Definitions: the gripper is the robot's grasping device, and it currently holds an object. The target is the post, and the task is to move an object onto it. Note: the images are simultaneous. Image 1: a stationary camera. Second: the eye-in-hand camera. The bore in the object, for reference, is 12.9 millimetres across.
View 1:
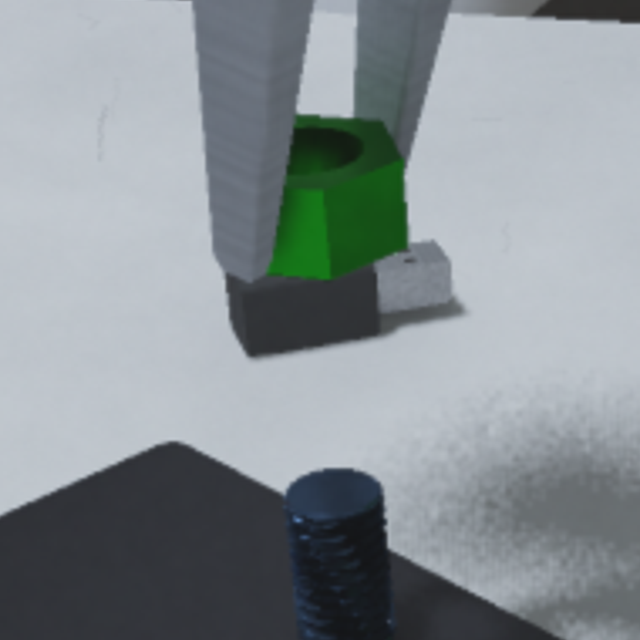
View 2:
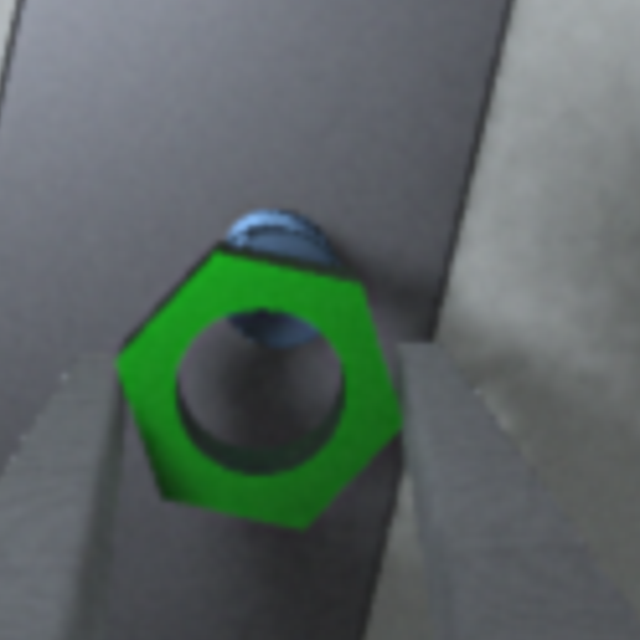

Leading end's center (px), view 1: (312, 240)
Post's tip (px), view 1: (333, 490)
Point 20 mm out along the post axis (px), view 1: (317, 334)
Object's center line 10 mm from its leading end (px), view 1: (303, 152)
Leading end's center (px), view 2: (260, 370)
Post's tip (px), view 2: (280, 289)
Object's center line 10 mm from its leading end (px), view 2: (260, 392)
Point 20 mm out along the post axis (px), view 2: (283, 319)
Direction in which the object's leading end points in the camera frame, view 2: [-0.08, -0.09, 0.99]
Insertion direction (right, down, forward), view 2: [-0.08, -0.09, 0.99]
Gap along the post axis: 32.6 mm
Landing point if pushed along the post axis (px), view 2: (258, 312)
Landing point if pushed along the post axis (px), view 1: (338, 503)
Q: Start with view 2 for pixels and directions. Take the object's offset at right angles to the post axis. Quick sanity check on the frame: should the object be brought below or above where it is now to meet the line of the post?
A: Above
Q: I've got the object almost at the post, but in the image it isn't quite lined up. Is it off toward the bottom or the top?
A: bottom
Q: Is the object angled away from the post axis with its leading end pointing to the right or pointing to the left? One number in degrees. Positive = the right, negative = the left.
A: 0.0
